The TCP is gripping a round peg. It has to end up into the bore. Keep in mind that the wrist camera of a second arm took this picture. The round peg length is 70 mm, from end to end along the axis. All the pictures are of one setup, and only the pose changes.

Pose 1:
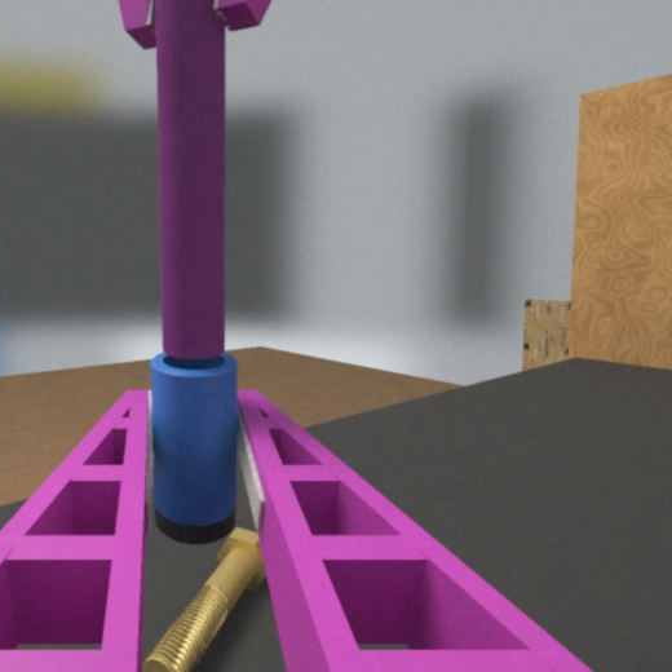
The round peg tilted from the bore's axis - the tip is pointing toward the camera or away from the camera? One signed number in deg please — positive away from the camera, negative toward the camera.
0
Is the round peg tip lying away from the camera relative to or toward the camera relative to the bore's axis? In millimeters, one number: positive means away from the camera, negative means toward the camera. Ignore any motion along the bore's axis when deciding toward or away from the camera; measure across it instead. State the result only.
0
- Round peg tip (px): (193, 349)
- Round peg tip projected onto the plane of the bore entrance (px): (193, 359)

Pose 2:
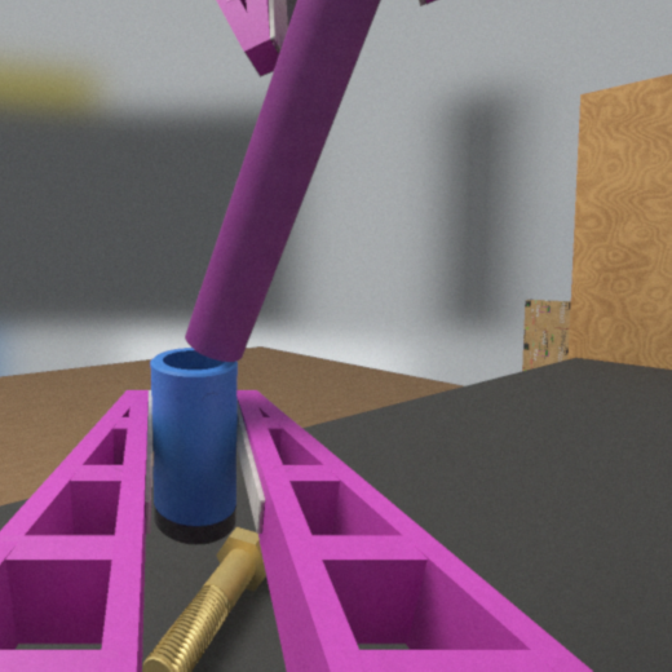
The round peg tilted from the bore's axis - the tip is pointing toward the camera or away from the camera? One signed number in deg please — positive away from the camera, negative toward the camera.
9
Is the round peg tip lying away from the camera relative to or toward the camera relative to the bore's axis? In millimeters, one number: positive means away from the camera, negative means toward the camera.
2
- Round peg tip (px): (213, 345)
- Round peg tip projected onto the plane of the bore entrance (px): (213, 355)

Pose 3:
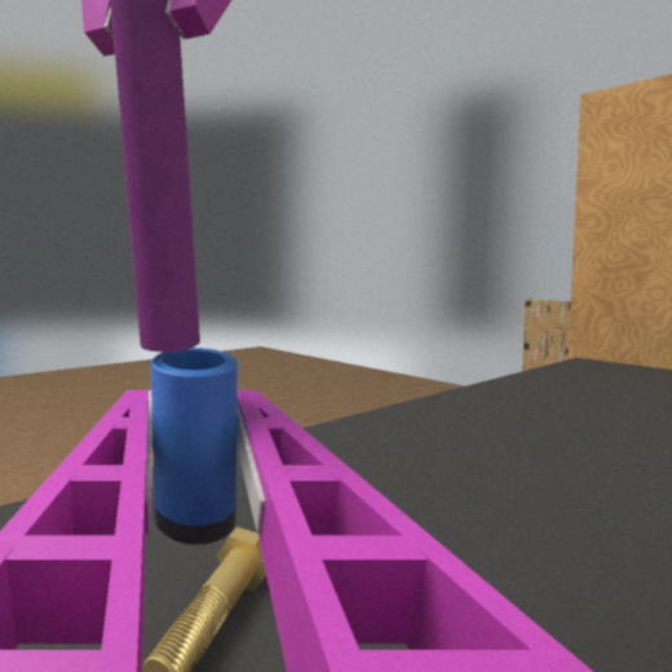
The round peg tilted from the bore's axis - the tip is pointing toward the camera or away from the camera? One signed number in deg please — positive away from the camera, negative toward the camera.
-1
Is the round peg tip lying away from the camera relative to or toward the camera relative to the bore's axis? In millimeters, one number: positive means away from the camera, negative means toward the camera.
2
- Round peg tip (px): (170, 343)
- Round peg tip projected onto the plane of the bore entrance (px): (170, 355)

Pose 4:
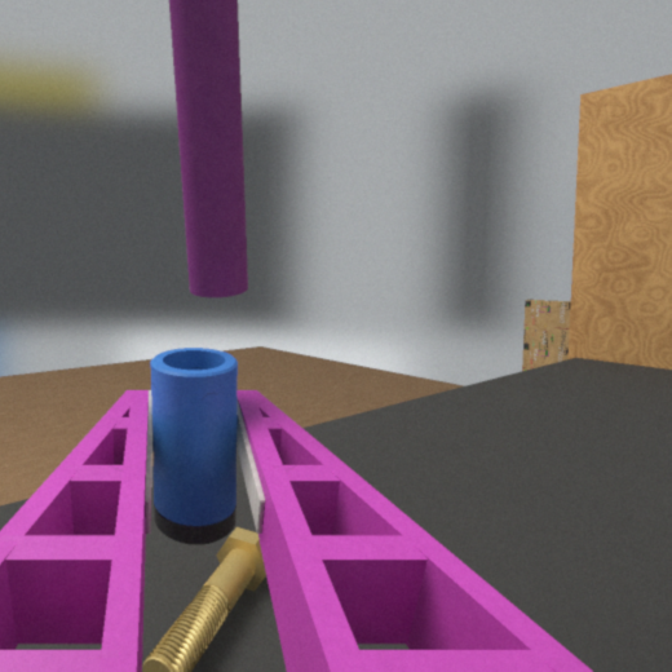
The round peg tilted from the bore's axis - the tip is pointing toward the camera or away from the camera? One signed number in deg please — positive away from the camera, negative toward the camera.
7
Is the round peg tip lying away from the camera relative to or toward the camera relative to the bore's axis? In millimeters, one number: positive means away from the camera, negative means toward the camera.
8
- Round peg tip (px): (218, 288)
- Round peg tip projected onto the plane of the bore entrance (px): (218, 346)

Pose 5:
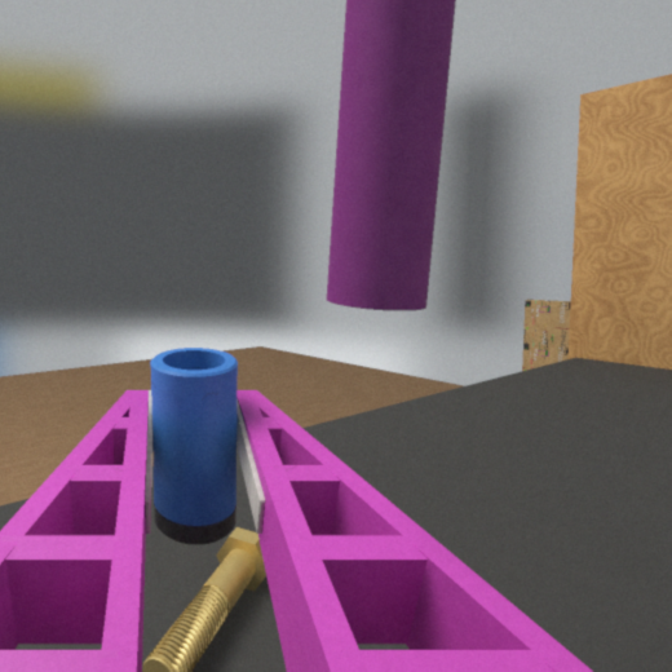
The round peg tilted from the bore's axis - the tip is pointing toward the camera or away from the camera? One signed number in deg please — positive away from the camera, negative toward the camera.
-3
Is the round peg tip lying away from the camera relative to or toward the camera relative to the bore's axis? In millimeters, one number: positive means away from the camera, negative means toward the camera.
-22
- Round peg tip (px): (374, 302)
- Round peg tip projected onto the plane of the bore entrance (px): (367, 423)

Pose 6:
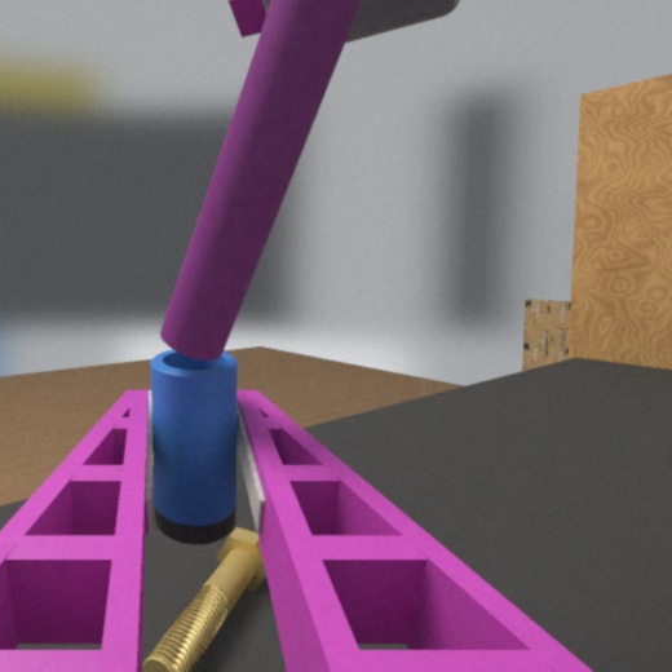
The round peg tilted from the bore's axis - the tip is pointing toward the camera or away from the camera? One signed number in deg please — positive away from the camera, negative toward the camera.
10
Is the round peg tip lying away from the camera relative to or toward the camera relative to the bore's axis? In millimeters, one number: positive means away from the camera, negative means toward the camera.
-5
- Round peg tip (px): (191, 342)
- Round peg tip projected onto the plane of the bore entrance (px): (191, 368)

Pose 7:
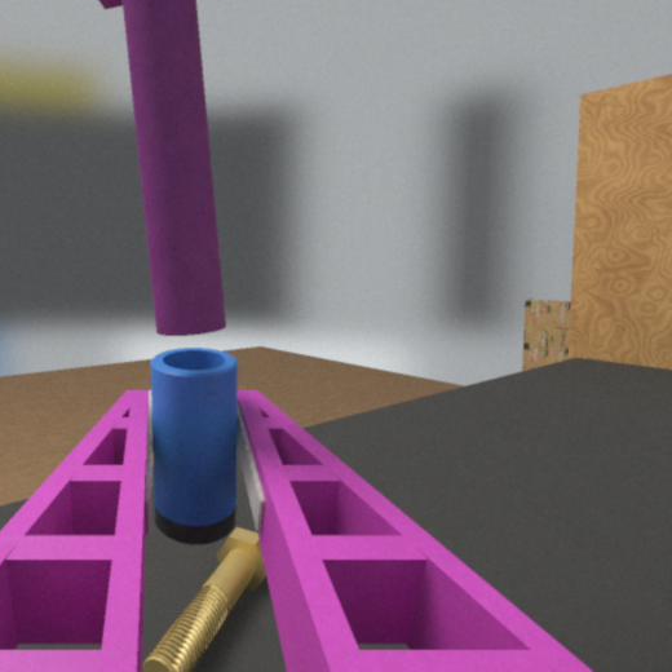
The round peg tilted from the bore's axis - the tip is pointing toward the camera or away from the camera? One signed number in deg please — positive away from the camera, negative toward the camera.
-5
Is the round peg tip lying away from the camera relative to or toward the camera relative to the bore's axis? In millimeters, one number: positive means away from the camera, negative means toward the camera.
-9
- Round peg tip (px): (191, 329)
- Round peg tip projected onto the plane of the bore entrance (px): (191, 377)

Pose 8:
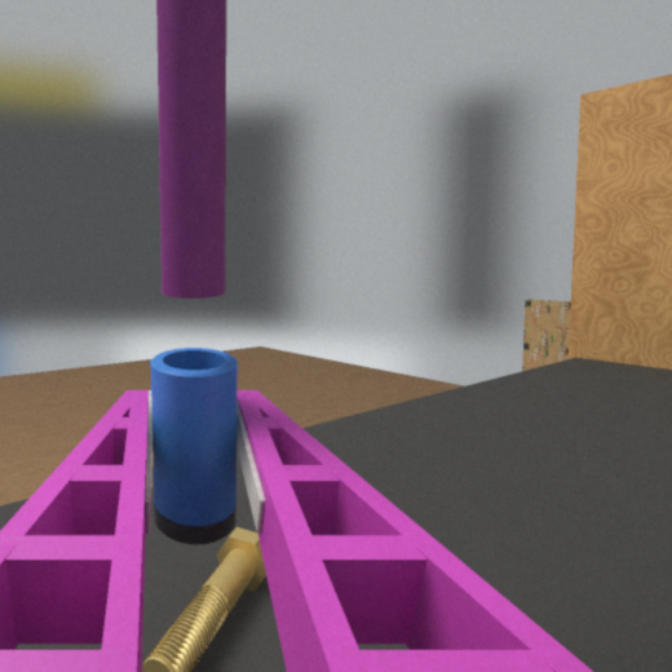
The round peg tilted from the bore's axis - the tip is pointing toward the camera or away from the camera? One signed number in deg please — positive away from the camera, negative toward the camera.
0
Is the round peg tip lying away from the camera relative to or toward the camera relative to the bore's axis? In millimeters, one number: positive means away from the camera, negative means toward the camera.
0
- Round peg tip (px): (193, 292)
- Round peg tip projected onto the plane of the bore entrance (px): (193, 359)
